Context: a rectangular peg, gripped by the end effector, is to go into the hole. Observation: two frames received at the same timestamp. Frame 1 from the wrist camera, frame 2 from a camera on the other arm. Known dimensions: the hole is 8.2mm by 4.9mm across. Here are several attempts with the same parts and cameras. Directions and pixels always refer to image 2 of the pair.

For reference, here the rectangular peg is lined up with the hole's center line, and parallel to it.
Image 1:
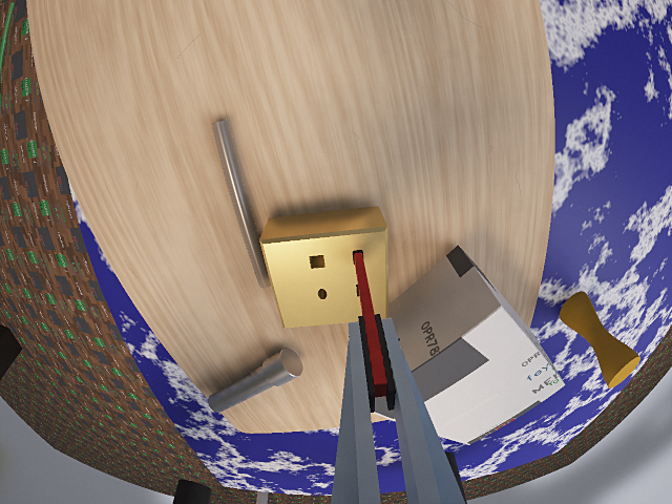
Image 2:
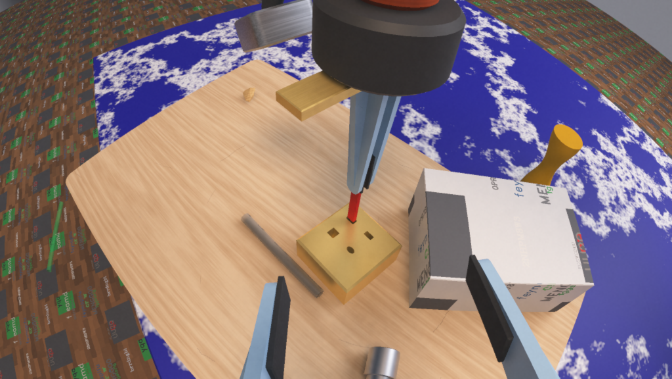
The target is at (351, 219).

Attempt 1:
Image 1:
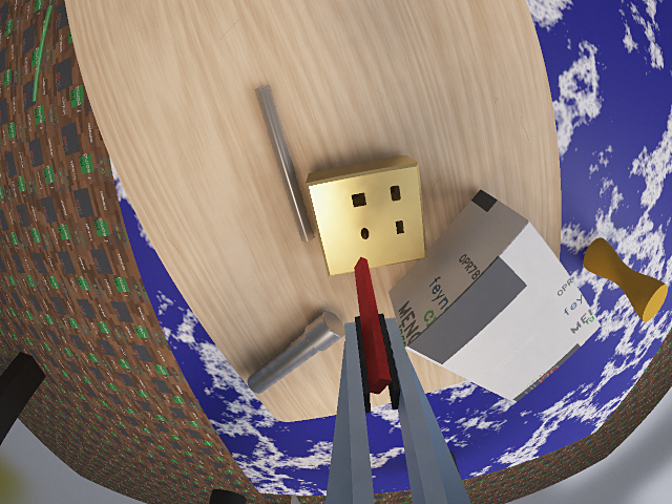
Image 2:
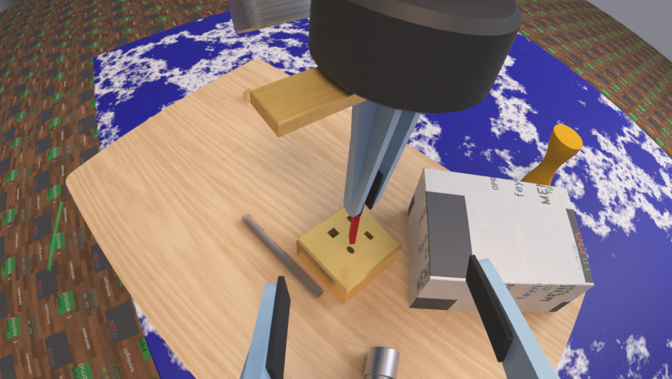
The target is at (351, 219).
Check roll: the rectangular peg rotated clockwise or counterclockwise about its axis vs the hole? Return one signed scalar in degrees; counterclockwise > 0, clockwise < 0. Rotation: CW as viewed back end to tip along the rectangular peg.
-37

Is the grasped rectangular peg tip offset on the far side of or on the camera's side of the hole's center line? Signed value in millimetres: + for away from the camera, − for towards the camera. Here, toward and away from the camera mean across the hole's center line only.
-34

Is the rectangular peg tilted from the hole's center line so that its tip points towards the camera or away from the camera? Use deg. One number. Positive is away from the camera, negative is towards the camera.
0

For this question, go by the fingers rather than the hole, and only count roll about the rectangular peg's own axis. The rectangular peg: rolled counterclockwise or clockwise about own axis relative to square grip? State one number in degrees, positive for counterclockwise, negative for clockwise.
-32

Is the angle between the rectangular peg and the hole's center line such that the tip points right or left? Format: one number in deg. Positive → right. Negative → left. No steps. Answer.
0

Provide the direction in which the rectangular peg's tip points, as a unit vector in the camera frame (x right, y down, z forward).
[-0.05, 0.61, 0.79]

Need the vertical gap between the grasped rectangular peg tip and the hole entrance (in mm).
26

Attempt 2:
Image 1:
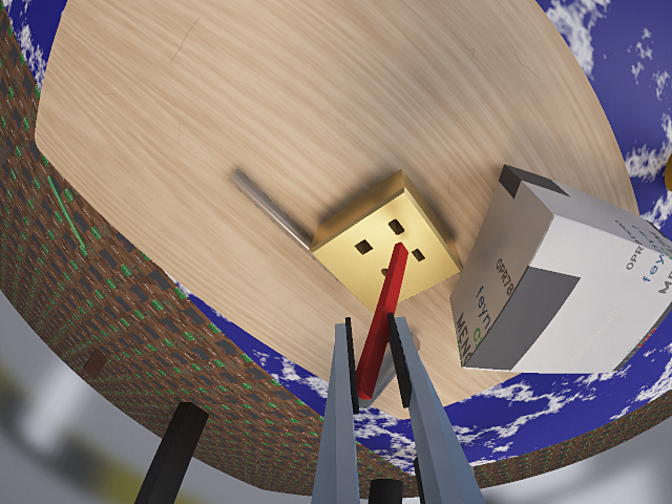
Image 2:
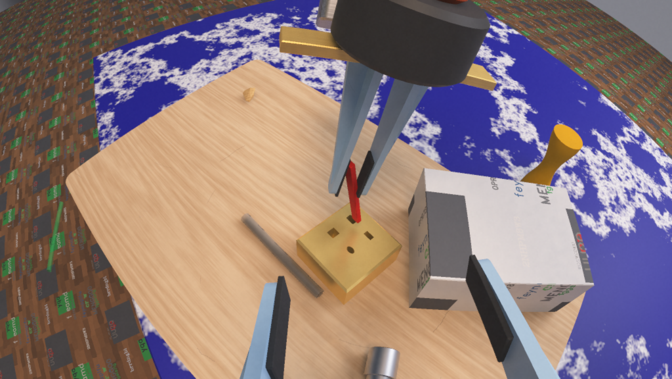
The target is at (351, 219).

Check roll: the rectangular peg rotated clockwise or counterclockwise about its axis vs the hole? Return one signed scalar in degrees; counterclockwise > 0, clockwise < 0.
-3

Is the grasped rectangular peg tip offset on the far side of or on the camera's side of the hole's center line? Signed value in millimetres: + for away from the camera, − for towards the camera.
-5

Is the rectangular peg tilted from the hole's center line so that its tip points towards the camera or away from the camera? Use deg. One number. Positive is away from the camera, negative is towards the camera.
7

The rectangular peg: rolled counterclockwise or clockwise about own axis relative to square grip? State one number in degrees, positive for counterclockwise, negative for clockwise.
33

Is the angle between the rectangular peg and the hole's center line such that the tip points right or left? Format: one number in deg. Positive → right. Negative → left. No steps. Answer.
9

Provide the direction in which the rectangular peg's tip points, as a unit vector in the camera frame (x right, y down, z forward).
[0.11, 0.54, 0.84]

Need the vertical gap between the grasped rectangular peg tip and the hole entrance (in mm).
9
